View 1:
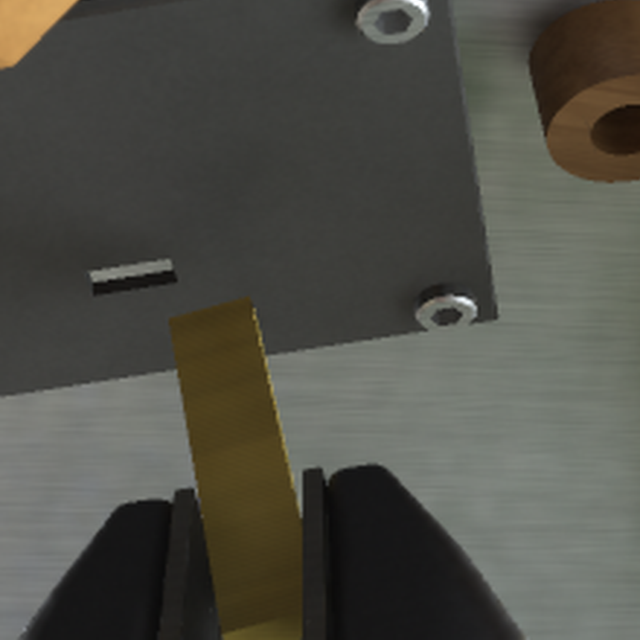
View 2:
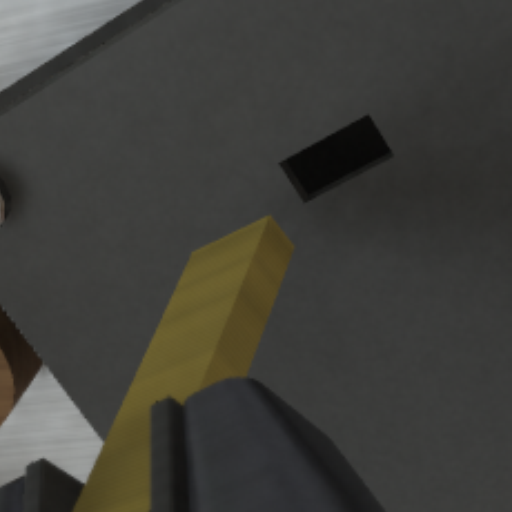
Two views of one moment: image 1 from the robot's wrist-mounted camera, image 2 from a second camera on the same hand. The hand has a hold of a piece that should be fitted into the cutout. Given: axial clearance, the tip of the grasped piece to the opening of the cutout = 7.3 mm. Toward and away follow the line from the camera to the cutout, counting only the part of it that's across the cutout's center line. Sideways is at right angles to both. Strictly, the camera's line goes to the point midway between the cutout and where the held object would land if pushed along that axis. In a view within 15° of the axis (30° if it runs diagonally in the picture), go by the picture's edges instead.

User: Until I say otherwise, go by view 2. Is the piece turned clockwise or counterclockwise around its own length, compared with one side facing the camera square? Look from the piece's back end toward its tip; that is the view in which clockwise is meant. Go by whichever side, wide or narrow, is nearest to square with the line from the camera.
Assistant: Clockwise

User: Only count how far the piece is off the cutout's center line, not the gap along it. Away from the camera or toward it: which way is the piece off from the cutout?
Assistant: away

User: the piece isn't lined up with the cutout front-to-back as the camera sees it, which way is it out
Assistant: back, away from the camera

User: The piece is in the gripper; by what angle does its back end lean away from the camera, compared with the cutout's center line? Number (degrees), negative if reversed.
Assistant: +11

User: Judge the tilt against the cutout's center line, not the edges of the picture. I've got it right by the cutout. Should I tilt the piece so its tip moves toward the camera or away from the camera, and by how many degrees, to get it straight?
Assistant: Tip away from the camera, 11°

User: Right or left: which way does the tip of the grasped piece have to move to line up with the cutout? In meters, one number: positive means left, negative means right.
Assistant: -0.004

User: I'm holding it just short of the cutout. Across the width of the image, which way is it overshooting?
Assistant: To the left.
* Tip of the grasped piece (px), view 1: [212, 319]
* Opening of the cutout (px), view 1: [131, 277]
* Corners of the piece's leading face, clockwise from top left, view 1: [168, 318], [249, 295], [257, 319], [176, 342]
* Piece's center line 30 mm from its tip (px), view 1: [264, 579]
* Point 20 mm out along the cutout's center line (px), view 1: [133, 454]
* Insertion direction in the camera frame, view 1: [-0.07, -0.66, 0.75]
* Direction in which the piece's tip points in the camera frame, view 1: [-0.17, -0.53, 0.83]
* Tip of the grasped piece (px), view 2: [242, 249]
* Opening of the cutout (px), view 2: [335, 159]
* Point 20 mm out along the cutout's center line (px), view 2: [290, 262]
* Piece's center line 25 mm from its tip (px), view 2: [155, 457]
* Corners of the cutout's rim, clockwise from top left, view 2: [278, 163], [368, 113], [394, 156], [304, 203]
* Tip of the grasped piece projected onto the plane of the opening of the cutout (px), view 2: [261, 213]
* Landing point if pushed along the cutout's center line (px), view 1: [209, 258]

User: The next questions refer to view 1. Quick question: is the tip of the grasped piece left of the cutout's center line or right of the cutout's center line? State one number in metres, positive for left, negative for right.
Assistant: -0.008

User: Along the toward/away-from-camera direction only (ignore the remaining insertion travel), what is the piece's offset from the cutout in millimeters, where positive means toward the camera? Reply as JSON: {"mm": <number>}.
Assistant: {"mm": 3}

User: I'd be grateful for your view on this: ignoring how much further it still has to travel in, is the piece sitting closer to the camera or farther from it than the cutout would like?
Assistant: closer

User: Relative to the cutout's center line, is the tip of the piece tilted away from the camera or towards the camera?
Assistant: Away

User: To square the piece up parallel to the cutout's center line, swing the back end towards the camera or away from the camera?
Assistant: Away
